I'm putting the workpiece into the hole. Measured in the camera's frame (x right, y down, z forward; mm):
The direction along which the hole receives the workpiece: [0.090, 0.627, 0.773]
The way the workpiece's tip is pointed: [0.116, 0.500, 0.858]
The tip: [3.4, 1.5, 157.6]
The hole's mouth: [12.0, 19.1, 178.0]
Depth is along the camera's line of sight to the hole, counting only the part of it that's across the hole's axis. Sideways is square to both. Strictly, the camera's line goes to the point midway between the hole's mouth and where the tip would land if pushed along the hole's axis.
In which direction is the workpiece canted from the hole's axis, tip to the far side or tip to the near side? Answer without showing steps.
far side

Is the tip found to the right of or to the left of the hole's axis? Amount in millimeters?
left, 6 mm

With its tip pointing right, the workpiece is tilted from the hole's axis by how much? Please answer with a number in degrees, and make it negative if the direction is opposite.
2
